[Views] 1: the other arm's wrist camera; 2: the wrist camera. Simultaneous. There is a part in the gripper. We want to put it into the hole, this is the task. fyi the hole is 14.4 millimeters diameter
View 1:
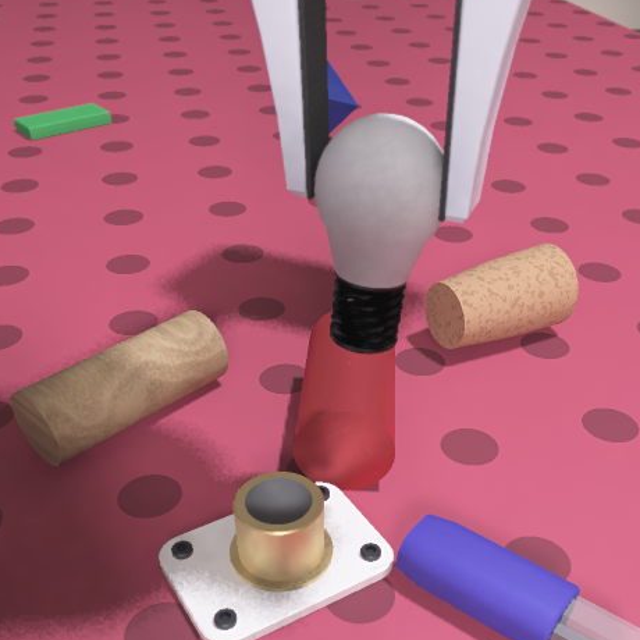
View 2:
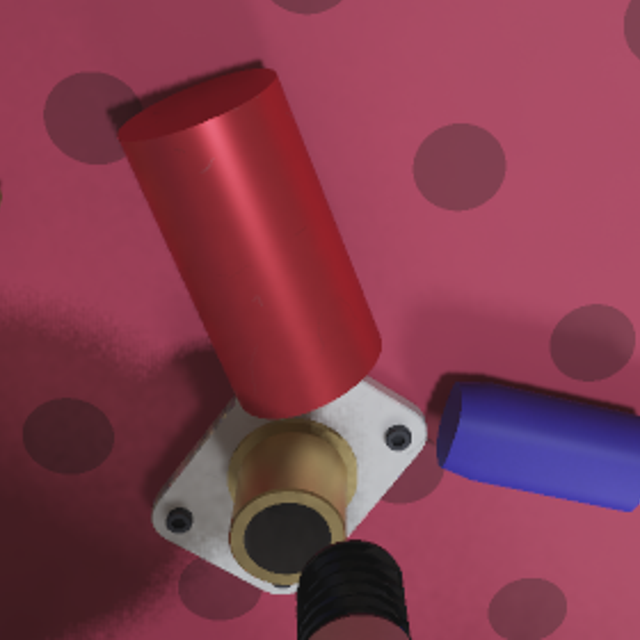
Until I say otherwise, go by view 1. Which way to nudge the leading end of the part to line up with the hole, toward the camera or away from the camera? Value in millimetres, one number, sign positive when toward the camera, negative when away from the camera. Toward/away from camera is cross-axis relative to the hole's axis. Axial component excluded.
14.1

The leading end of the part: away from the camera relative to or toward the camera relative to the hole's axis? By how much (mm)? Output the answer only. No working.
Away, 14.1 mm

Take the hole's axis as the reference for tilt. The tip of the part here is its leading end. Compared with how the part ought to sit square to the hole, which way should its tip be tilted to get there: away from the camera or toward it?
Away from the camera

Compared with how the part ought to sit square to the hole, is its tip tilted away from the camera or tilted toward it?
Toward it

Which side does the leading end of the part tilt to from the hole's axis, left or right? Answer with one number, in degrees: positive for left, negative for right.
5

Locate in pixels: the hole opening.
[278, 500]

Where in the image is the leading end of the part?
[363, 338]

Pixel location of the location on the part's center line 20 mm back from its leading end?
[375, 240]

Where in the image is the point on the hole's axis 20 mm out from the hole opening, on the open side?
[274, 426]

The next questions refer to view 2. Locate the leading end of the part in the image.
[349, 583]

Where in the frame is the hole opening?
[287, 538]

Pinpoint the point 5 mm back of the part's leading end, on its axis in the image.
[351, 611]

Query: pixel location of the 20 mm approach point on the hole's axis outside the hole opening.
[278, 638]

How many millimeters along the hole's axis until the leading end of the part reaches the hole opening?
31.2 mm

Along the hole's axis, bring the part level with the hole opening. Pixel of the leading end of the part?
[350, 433]

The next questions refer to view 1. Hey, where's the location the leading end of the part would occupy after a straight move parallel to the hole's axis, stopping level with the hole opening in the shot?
[358, 457]

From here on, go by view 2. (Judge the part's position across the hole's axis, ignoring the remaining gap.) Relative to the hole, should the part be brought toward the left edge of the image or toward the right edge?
It should be brought toward the left edge.
